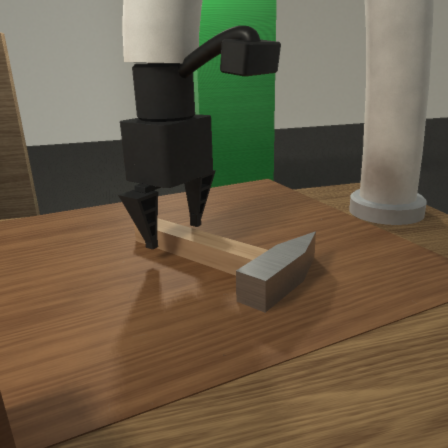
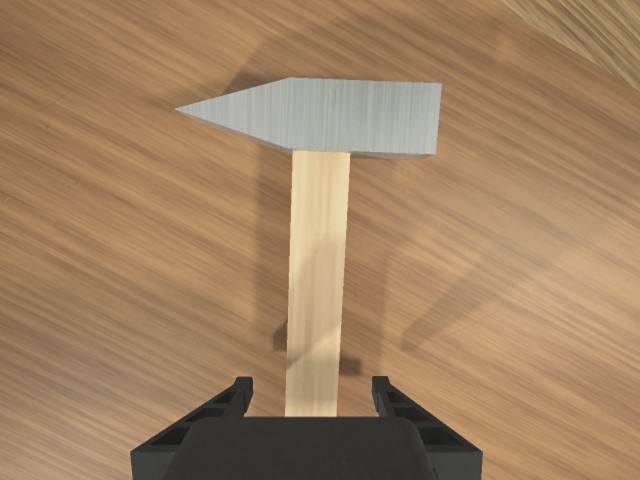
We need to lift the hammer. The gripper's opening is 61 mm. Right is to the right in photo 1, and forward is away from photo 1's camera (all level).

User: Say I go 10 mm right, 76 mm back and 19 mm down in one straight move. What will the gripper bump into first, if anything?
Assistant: The hammer
